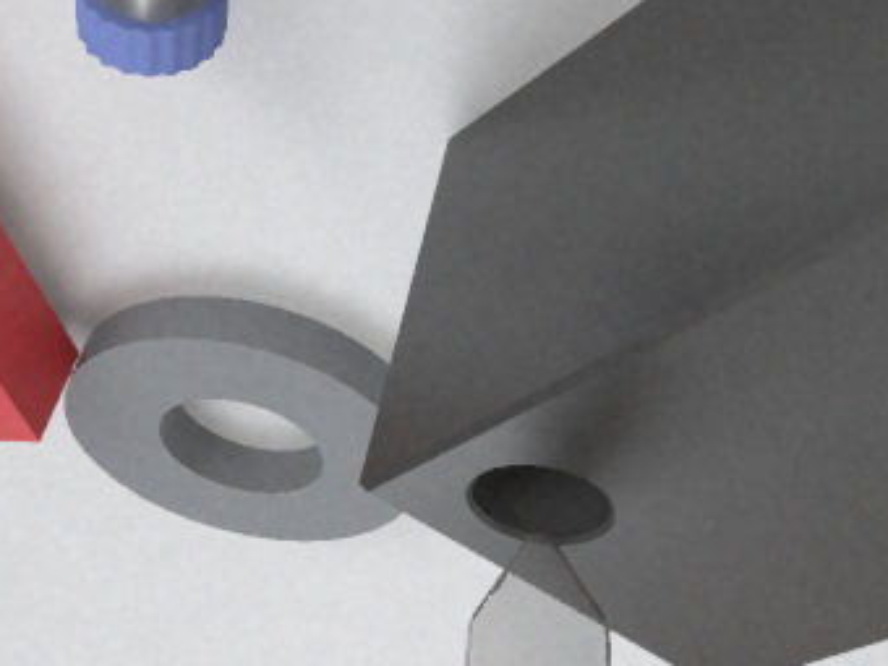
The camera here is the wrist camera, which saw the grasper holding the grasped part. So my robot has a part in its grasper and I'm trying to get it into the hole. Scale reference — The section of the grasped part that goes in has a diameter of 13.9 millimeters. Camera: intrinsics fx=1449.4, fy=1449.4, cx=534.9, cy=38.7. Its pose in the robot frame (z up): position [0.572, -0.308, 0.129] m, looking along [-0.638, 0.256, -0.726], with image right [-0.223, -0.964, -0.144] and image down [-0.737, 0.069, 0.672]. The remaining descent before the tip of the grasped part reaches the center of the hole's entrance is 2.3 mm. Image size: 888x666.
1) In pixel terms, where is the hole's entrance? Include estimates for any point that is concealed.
(540, 506)
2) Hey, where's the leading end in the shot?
(539, 545)
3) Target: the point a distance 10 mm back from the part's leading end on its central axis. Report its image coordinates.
(538, 618)
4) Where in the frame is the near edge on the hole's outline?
(545, 469)
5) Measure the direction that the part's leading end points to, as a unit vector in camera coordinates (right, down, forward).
[0.01, -0.39, 0.92]
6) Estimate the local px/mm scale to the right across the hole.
9.6
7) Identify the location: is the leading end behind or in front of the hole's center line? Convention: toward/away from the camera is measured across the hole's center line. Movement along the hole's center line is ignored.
behind
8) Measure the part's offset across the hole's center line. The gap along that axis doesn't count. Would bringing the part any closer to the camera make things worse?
No
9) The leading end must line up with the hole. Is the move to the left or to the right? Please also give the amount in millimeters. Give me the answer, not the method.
0.6 mm left
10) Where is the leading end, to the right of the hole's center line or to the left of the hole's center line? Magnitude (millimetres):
0.6 mm right
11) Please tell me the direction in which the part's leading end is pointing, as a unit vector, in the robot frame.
[-0.30, 0.20, -0.93]
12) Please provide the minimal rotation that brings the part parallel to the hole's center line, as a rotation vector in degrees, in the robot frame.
[-12, -18, 0]
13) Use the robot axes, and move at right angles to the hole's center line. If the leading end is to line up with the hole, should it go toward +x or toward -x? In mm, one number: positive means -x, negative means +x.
-3.9
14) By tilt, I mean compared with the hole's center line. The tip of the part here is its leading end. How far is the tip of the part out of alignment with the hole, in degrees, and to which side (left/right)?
6 degrees, left
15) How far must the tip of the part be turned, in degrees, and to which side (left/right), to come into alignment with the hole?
6 degrees, right
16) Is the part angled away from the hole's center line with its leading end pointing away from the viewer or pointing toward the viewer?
away
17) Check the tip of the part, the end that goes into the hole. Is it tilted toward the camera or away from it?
Away from it
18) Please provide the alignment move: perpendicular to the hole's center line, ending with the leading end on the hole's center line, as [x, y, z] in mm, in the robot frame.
[3.9, -0.6, 0.0]
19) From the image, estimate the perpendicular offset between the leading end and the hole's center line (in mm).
3.9
